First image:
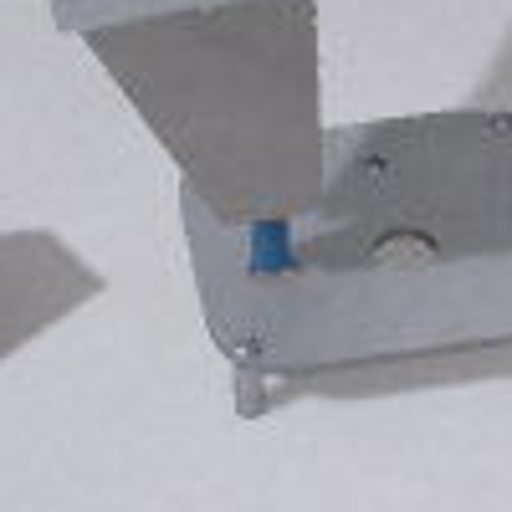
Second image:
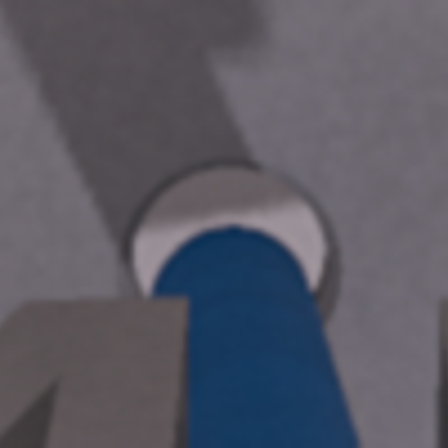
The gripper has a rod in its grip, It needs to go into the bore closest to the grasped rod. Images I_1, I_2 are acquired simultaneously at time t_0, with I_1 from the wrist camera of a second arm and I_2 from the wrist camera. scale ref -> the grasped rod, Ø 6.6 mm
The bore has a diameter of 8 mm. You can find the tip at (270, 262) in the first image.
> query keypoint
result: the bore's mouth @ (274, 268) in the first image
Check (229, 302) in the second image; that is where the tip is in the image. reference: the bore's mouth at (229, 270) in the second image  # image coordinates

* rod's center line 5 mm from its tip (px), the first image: (270, 242)
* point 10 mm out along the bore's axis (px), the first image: (272, 226)
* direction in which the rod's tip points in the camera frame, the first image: [0.04, 0.71, 0.71]
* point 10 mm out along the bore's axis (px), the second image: (231, 379)
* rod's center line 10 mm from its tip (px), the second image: (252, 408)
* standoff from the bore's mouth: 2 mm
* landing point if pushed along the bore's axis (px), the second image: (228, 287)
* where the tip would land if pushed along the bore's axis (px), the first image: (270, 268)
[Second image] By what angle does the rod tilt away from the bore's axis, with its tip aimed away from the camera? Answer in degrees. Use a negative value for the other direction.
+1
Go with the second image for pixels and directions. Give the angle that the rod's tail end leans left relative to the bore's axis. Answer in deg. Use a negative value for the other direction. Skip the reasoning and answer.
-4
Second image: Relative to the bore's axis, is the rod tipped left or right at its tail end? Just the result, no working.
right
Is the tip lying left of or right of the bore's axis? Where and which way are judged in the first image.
left
